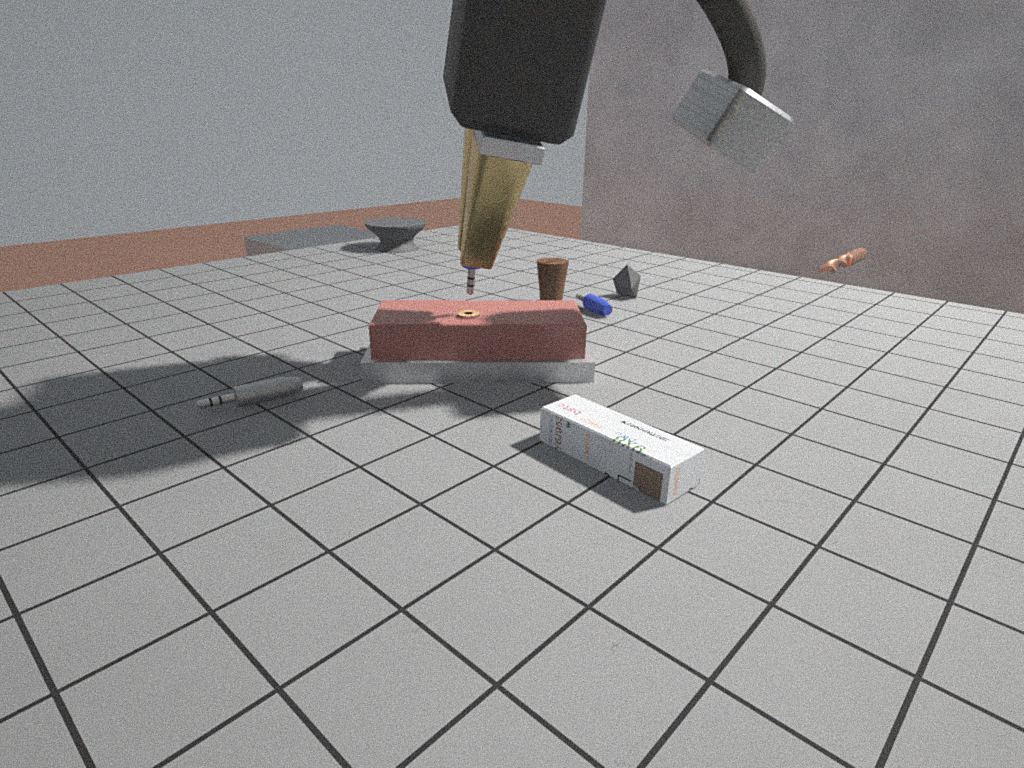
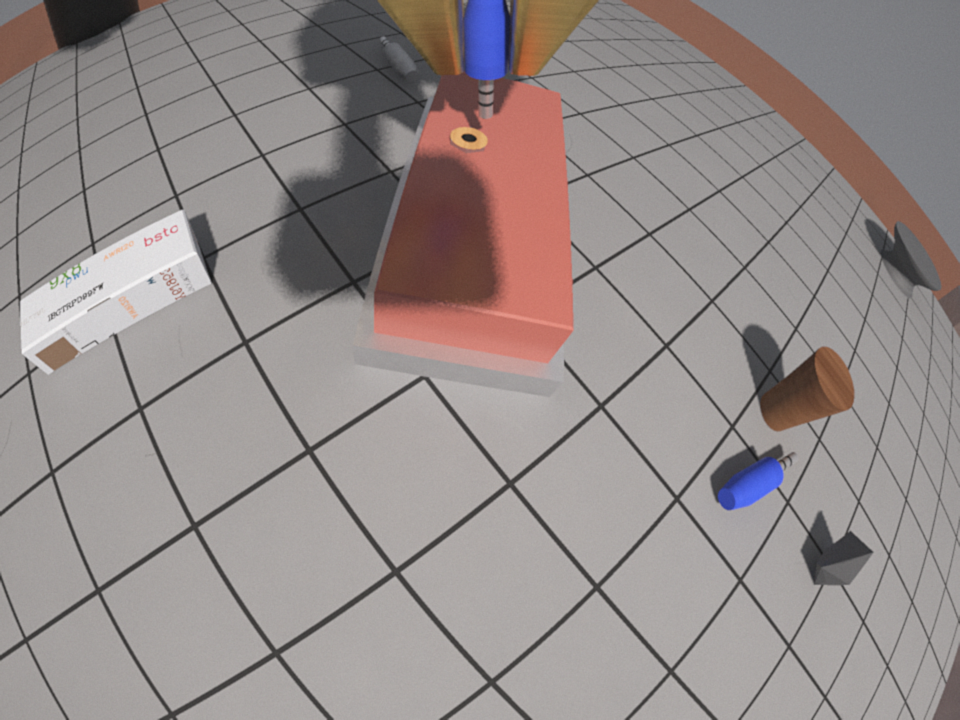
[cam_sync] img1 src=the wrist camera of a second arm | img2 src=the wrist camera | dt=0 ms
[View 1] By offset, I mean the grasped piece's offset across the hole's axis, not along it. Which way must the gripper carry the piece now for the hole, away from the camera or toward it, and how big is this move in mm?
Toward the camera, 2.7 mm.
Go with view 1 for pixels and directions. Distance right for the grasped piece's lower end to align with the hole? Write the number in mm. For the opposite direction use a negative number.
-0.9
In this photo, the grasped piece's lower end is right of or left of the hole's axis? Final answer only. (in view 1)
right
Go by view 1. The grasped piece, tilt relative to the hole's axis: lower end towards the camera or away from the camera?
away
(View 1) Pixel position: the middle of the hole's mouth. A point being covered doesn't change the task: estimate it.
(468, 313)
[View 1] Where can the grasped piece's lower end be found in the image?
(470, 293)
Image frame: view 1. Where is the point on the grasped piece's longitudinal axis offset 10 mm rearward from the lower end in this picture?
(471, 273)
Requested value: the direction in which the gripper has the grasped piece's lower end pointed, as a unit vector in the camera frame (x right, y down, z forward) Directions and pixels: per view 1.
[-0.09, 0.82, 0.56]
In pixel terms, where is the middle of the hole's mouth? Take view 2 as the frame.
(469, 138)
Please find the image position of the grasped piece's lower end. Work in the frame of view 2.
(485, 116)
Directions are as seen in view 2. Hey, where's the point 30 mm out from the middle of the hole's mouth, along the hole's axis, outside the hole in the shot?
(495, 36)
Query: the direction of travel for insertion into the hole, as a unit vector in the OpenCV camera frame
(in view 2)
[-0.20, 0.43, 0.88]
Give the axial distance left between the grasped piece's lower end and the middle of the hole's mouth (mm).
8.3
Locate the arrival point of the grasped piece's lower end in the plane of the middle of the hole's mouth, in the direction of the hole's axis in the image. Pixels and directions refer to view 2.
(478, 141)
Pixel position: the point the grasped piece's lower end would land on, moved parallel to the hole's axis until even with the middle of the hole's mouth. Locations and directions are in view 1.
(470, 311)
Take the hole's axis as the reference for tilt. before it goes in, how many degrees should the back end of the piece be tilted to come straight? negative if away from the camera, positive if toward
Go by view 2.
-5°
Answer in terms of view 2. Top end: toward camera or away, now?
toward
